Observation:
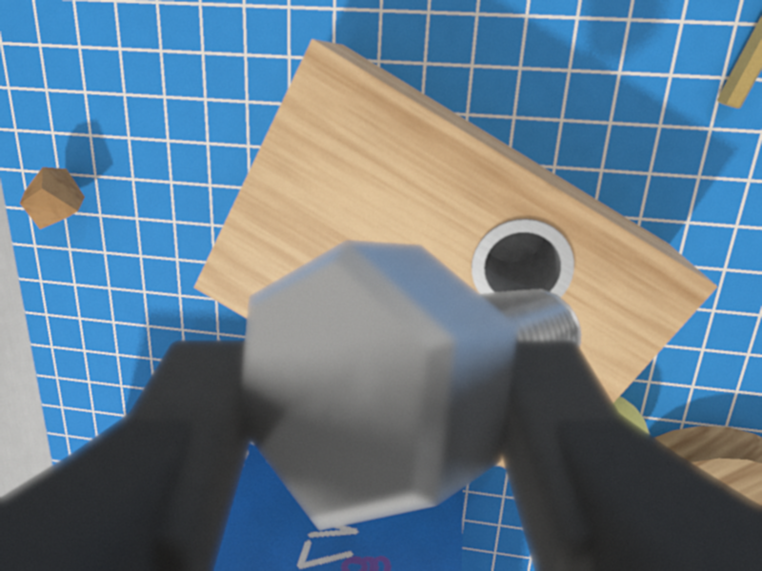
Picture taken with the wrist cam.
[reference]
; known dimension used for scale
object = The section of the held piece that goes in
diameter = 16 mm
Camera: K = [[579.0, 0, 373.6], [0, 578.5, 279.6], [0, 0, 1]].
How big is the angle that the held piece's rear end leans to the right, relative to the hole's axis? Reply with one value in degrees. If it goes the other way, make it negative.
-20
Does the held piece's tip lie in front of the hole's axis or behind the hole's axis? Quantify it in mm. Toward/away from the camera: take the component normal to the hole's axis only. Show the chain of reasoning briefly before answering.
Tip at [537, 333], hole at [522, 268]
Gap along the axis ≈ 31.4 mm
Pushed straight in, it lands at [522, 275]
Its miss has a component of 6.7 px away from the viewer
Scale that way ≈ 4.13 px/mm
Offset = 6.7 / 4.13 = 1.6 mm
Answer: 1.6 mm behind
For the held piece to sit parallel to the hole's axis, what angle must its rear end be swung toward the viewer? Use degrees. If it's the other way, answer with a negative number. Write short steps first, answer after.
Tip at [537, 333]
50 mm back along its center line: [377, 376]
If it were straight, that would be at [595, 550]
The difference has a component of 165.5 px toward the viewer
At about 8.36 px/mm, that's 165.5 / 8.36 = 19.8 mm
Its rear end leans asin(19.8 / 50) = 23° that way, so its tip points away from the viewer
Answer: -23
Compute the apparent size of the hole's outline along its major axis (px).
77
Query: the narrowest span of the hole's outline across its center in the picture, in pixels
70
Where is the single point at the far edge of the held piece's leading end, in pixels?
[542, 374]
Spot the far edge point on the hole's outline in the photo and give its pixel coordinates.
[531, 301]
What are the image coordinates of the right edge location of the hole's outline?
[560, 258]
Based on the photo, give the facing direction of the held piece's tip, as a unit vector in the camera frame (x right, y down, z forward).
[0.58, -0.02, 0.82]
